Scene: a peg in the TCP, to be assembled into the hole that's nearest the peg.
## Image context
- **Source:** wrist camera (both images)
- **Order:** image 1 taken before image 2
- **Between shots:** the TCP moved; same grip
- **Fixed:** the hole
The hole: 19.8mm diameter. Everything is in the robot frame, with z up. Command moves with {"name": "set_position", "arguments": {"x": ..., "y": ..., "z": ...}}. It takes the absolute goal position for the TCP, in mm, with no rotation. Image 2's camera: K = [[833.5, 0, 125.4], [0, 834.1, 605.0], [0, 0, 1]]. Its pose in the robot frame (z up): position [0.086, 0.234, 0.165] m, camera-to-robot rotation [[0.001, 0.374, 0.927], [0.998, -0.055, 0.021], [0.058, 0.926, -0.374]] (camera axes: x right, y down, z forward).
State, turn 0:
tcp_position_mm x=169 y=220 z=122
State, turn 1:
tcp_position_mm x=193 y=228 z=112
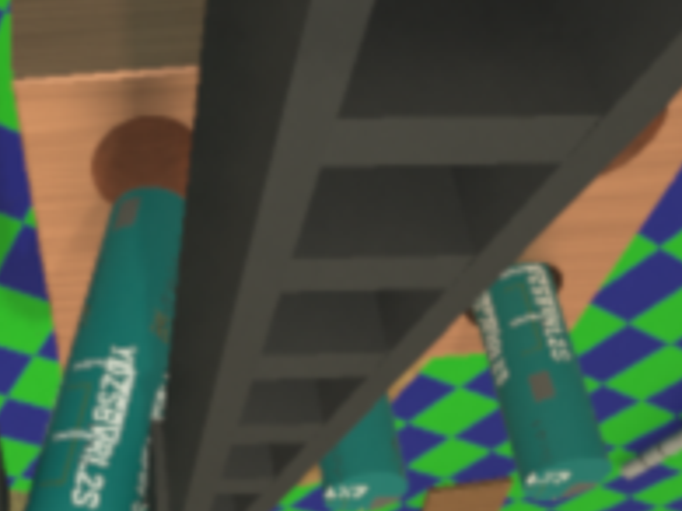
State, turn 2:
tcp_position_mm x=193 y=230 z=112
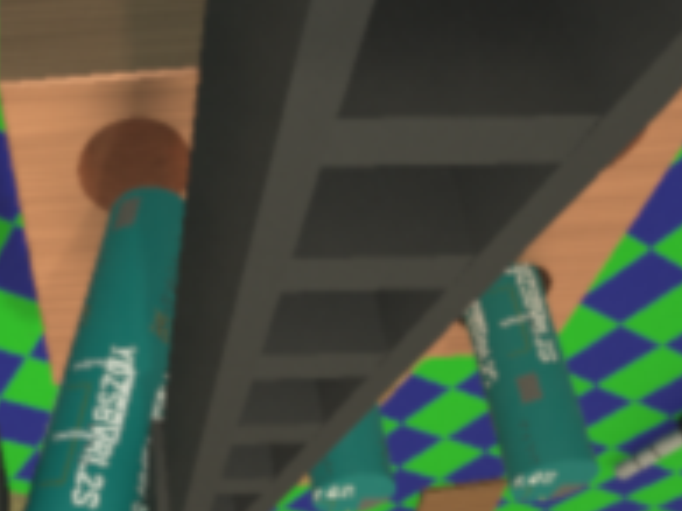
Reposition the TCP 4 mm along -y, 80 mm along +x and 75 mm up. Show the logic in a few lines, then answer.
Now at x=193 y=230 z=112
Move by x=80 y=-4 z=75
x: 193 + 80 = 273
y: 230 - 4 = 226
z: 112 + 75 = 187
Answer: {"name": "set_position", "arguments": {"x": 273, "y": 226, "z": 187}}
